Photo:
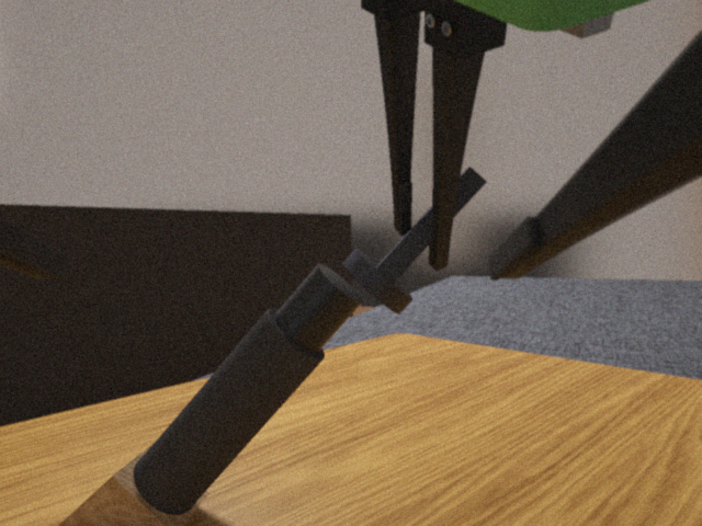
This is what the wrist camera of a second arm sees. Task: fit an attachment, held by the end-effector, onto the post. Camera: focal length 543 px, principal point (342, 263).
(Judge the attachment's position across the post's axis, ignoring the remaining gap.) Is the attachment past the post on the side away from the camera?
Yes
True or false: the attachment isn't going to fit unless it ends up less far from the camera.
True
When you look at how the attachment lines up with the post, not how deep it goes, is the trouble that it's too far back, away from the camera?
Yes
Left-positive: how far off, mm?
-12.0 mm
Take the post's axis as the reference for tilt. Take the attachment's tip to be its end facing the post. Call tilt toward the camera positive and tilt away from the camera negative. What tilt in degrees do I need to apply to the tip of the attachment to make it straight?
-2°
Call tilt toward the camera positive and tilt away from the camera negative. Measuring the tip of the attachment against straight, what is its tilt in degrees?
+2°
